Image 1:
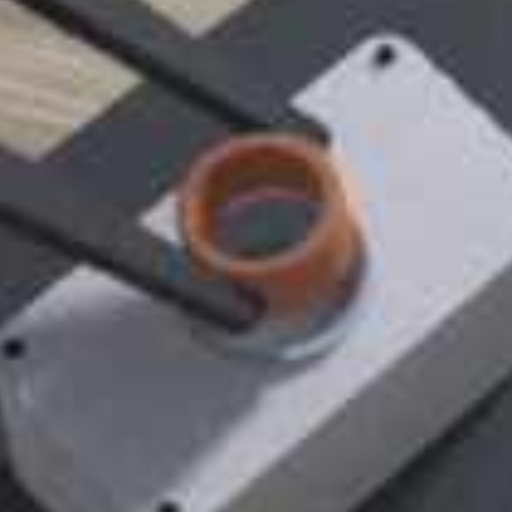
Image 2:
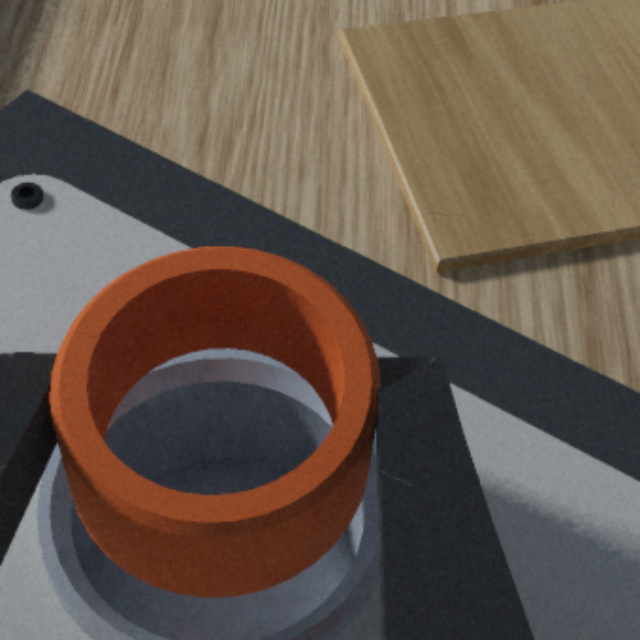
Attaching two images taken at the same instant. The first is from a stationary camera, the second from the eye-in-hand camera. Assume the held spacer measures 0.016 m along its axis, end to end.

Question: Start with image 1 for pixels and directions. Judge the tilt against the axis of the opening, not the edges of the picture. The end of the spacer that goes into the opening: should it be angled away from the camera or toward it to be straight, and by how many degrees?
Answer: Away from the camera, 2.7°
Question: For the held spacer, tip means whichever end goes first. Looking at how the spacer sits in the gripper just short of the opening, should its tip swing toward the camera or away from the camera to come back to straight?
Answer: Its tip should swing 2.7° away from the camera.
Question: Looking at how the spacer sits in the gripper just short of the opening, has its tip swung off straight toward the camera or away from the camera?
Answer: Its tip has swung 2.7° toward the camera.
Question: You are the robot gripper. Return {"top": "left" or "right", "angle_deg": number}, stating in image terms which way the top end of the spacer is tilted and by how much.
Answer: {"top": "left", "angle_deg": 4.8}
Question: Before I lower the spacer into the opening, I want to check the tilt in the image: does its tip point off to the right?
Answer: Yes
